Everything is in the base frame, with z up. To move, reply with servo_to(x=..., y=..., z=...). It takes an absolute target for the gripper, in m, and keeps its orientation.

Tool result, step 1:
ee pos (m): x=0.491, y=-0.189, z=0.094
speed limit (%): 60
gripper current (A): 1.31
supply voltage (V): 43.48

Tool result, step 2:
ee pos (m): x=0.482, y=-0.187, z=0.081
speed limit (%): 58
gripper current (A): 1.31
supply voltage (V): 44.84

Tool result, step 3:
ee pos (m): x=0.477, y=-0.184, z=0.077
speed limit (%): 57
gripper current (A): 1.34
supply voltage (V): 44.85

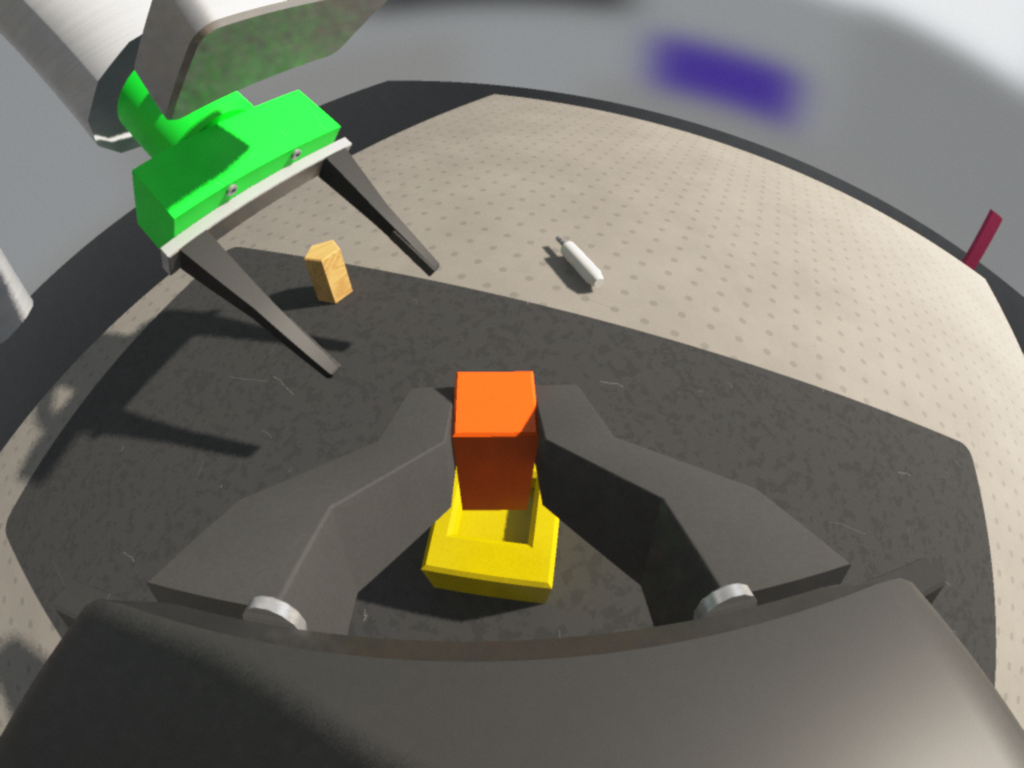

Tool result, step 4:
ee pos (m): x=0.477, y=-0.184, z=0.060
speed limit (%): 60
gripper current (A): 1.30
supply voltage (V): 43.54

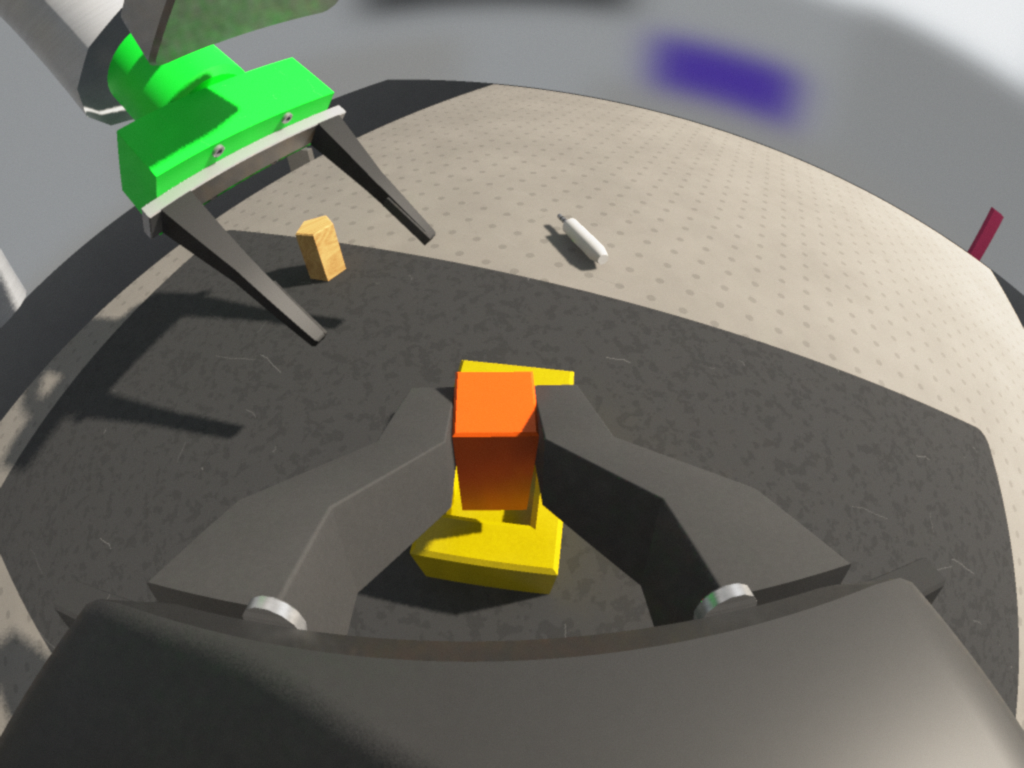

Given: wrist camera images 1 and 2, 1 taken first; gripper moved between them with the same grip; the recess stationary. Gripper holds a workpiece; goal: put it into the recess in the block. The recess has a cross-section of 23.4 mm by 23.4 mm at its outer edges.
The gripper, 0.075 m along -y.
servo_to(x=0.477, y=-0.259, z=0.060)

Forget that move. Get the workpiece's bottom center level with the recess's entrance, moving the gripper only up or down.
servo_to(x=0.477, y=-0.184, z=0.051)

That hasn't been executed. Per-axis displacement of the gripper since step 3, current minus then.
x=0.000, y=0.000, z=-0.017

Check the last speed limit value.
60%
